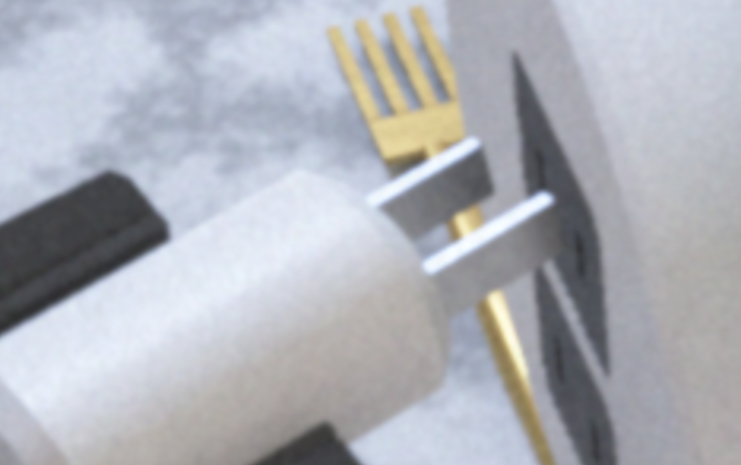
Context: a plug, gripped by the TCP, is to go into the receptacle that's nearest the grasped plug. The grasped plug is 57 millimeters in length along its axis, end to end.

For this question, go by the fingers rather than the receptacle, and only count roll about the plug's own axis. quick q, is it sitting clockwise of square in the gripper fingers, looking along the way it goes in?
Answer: no

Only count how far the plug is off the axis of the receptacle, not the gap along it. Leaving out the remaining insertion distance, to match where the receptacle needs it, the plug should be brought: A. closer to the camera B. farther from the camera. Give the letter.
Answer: B

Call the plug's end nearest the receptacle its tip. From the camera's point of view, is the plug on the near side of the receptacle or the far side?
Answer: The near side.

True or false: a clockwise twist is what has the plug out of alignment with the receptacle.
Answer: False

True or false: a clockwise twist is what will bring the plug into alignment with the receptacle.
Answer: True

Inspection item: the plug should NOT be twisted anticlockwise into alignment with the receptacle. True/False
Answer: True

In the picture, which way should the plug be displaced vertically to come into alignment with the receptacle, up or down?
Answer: Down

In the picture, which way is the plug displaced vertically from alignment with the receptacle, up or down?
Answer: Up

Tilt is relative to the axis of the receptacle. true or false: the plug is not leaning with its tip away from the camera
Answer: false

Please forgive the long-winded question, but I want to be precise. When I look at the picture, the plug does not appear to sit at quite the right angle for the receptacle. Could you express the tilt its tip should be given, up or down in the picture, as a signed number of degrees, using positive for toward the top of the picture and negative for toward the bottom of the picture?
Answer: -15°
